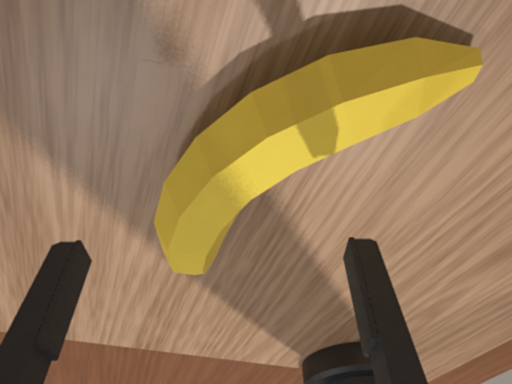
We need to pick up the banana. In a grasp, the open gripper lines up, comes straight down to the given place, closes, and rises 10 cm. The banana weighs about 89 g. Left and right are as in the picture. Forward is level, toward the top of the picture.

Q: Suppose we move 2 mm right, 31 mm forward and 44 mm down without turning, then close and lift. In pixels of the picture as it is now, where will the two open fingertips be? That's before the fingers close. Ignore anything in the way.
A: (104, 68) and (342, 67)

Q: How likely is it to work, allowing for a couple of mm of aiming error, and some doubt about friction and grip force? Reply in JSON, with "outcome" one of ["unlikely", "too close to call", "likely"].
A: {"outcome": "unlikely"}
